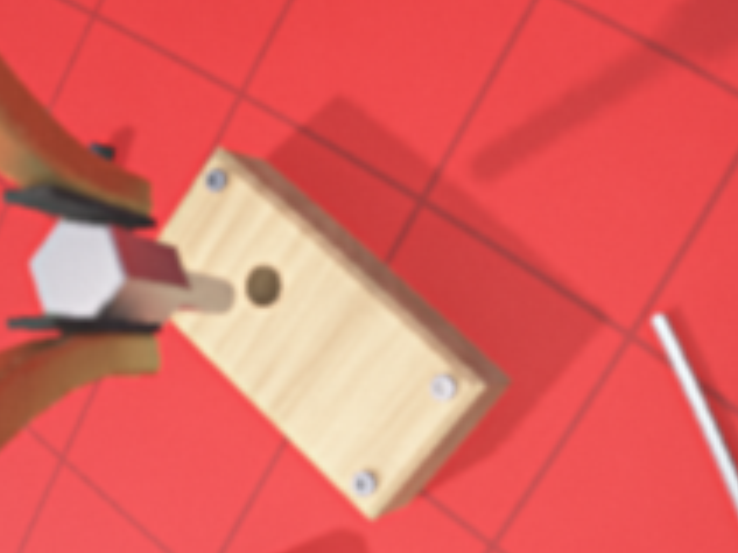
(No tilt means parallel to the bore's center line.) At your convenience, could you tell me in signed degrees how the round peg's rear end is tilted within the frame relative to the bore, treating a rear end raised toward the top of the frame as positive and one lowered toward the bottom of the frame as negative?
+3.1°
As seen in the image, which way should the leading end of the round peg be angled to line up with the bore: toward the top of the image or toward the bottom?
top
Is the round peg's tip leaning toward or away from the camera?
It's leaning away from the camera.
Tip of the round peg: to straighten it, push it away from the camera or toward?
Toward
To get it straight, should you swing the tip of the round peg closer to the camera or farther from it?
closer
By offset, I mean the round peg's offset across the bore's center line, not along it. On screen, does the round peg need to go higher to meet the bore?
Yes
